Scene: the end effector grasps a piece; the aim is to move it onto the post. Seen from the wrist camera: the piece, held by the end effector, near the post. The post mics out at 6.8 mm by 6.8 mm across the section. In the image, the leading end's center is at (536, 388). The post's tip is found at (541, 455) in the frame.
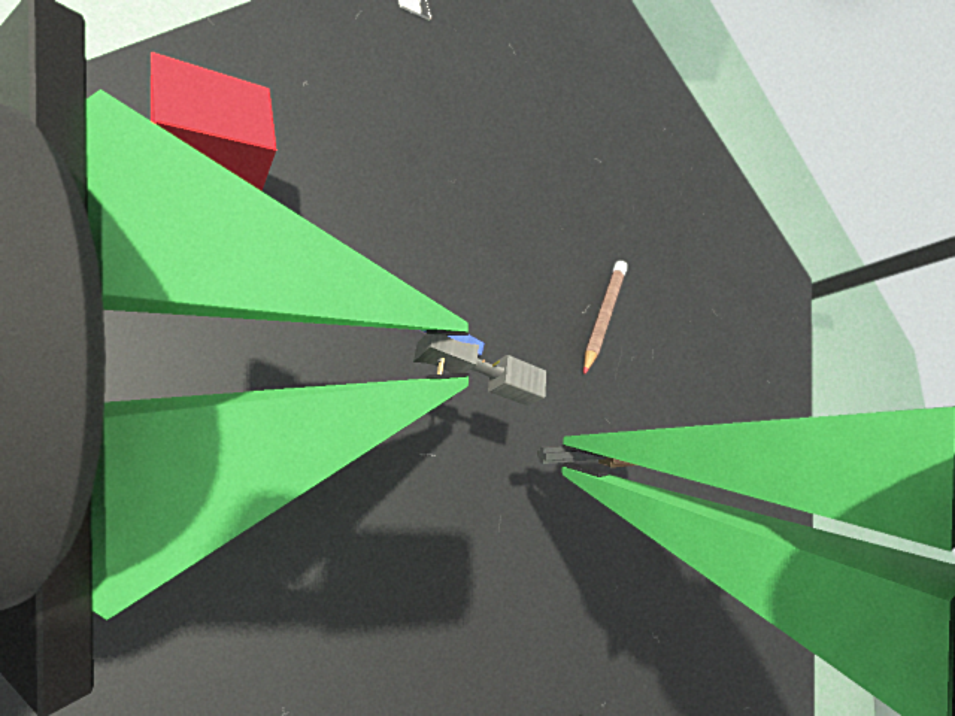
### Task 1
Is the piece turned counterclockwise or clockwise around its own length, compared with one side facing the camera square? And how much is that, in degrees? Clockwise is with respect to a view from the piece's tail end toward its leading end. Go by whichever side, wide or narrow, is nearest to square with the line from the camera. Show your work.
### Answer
Across its leading end, its midline runs from (535, 402) to (537, 375)
Square to the camera, that would run from (531, 402) to (542, 374)
So it's rolled about 31° counterclockwise
Final answer: counterclockwise, 31°

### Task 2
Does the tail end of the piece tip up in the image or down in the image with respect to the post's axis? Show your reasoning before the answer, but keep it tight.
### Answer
Leading end at (536, 388)
50 mm back along its center line: (430, 347)
If it were straight, that would be at (423, 387)
The difference has a component of 39.4 px up in the image
At about 2.65 px/mm, that's 39.4 / 2.65 = 14.9 mm
Its tail end leans asin(14.9 / 50) = 17° that way, so its leading end points down in the image
Final answer: up

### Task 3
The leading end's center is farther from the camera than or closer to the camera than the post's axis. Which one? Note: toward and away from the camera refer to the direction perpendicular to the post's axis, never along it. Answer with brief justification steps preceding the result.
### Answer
Leading end at (536, 388), post at (541, 455)
Gap along the axis ≈ 5.0 mm
Pushed straight on, it lands at (546, 388)
Its miss has a component of 8.5 px closer to the camera
Scale that way ≈ 1.32 px/mm
Offset = 8.5 / 1.32 = 6.4 mm
Final answer: closer

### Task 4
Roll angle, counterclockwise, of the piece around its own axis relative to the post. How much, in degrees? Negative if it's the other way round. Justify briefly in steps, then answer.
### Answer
Across its leading end, its midline runs from (535, 402) to (537, 375)
Matched to the post, that would run from (532, 402) to (541, 374)
So it's rolled about 23° counterclockwise
Final answer: 23

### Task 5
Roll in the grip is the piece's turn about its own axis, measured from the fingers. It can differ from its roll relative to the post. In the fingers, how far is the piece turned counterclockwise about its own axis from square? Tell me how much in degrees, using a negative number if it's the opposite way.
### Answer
23

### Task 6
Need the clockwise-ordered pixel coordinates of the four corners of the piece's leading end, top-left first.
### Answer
(528, 379), (546, 370), (545, 397), (526, 406)

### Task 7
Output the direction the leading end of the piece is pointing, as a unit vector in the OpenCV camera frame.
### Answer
[0.85, 0.34, 0.41]

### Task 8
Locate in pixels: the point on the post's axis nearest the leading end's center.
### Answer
(531, 455)
